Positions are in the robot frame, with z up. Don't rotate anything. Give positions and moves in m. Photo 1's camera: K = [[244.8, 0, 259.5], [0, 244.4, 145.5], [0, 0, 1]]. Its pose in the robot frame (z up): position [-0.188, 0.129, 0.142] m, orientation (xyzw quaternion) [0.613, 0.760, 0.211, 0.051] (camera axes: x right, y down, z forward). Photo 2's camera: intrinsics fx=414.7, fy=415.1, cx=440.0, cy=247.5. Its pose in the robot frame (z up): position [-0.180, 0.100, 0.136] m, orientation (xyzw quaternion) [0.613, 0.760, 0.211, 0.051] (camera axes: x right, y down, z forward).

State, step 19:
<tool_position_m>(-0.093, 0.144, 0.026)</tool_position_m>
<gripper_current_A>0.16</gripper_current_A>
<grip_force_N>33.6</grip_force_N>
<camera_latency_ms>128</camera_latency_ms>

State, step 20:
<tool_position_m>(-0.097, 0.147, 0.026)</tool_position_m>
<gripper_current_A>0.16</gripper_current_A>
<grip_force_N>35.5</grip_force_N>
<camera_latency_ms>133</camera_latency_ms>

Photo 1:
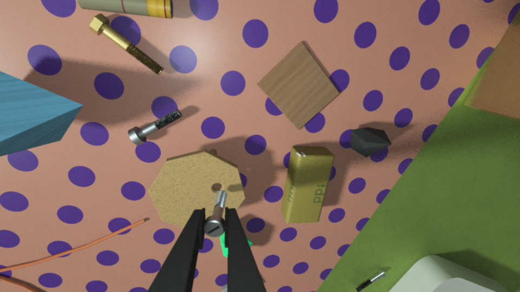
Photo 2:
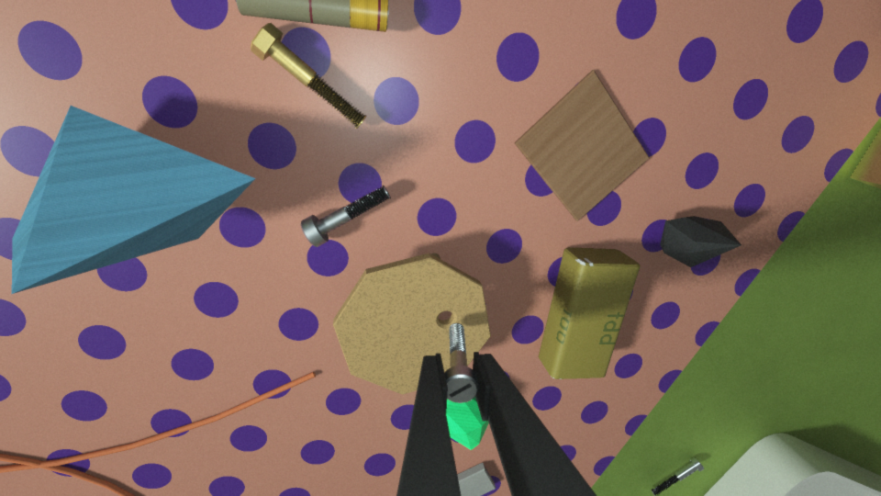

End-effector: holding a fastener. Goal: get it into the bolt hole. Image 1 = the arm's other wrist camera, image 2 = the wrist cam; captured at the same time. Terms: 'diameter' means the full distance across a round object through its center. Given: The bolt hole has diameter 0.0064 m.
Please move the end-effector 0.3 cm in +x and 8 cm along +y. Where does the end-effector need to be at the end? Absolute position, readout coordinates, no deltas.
(-0.094, 0.227, 0.026)
